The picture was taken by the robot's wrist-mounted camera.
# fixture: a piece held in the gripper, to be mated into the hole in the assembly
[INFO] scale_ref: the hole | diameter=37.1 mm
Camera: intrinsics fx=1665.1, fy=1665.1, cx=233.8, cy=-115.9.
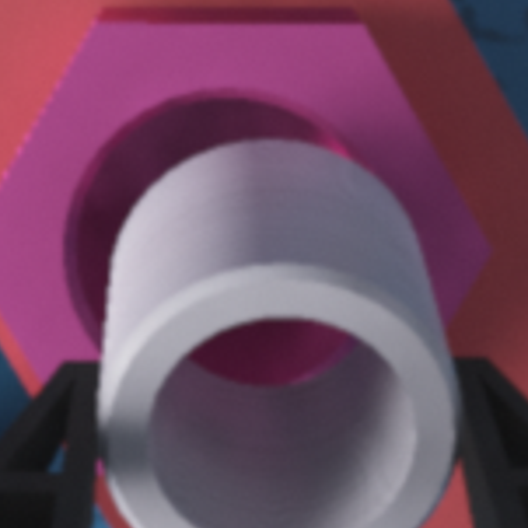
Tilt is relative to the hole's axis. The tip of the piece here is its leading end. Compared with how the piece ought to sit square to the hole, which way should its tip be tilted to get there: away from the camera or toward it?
Away from the camera

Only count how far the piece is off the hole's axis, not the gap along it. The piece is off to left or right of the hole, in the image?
Right

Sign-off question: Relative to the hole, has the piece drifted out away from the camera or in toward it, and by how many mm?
Out away from the camera, 2.8 mm
